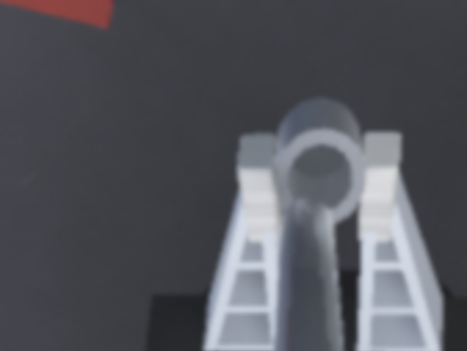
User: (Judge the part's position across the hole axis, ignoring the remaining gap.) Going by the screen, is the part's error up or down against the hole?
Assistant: The error is down on the screen.

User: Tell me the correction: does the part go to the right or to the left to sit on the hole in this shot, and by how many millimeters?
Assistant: To the right, 2.7 millimeters

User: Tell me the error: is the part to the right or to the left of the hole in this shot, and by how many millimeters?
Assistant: To the left, 2.7 millimeters

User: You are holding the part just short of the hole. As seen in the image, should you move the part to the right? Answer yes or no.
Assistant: Yes
